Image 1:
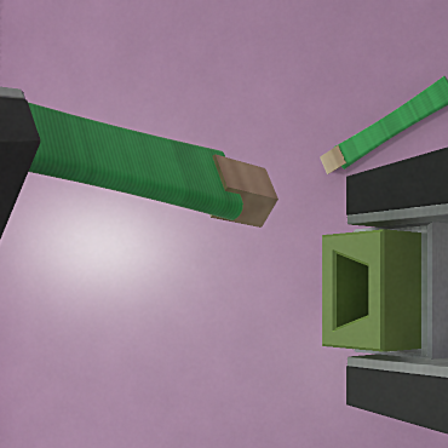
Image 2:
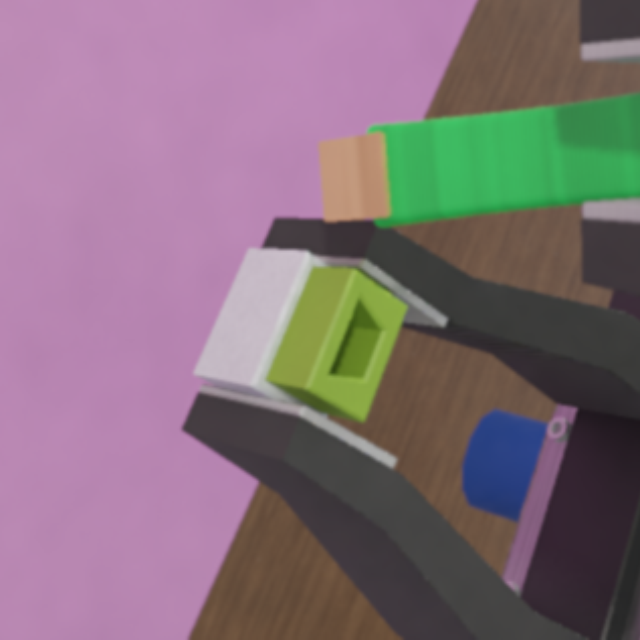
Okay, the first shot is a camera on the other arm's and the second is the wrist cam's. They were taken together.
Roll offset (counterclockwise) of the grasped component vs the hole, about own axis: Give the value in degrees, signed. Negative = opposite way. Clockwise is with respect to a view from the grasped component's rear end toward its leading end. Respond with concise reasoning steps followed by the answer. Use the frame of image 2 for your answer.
Across its leading end, its midline runs from [332, 145] to [337, 216]
Matched to the hole, that would run from [345, 150] to [323, 212]
So it's rolled about 32° counterclockwise
=> 32
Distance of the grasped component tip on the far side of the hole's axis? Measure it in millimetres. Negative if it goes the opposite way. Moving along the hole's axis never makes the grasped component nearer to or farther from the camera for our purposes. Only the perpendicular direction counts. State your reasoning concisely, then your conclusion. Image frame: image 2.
Image 2: leading end at [334, 180], hole at [360, 345]
Image 1: leading end at [262, 193], hole at [350, 290]
Let g be the gap along the axis, d the offset away from image 2's camera, and s the offset downward in image 2
s ≈ -21.5 mm
In image 2 it looks -6.2 mm out along the axis: 0.67 g + 0.73 d + 0.08 s = -6.2
In image 1 it looks 14.1 mm out along the axis: 0.65 g - 0.69 d - 0.31 s = 14.1
Solving: g = 2.5 mm, d = -8.4 mm
=> -8.4
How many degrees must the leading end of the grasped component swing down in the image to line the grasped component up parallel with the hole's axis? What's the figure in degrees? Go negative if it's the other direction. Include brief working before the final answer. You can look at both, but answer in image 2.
Leading end at [334, 180]
30 mm back along its center line: [525, 159]
If it were straight, that would be at [514, 175]
The difference has a component of 17.8 px up in the image
At about 9.08 px/mm, that's 17.8 / 9.08 = 2.0 mm
Its rear end leans asin(2.0 / 30) = 4° that way, so its leading end points down in the image
=> -4
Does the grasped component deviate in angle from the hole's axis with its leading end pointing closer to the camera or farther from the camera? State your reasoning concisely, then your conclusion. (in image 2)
If it were straight, the grasped component would be seen about 41° from end-on
It's seen about 45° from end-on
Its rear end leans 45 - 41 = 4° farther from the camera, so its leading end points closer to the camera
=> closer
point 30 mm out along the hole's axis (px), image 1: [184, 290]
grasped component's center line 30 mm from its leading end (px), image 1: [105, 155]
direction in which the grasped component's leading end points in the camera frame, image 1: [0.79, 0.09, 0.61]
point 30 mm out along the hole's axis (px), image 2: [537, 371]
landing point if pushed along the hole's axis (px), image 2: [322, 181]
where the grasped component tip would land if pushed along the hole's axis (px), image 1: [273, 195]
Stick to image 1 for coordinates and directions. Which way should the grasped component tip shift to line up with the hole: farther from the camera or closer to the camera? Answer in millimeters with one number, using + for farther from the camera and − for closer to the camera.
-18.2
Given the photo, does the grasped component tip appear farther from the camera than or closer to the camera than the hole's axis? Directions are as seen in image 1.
farther
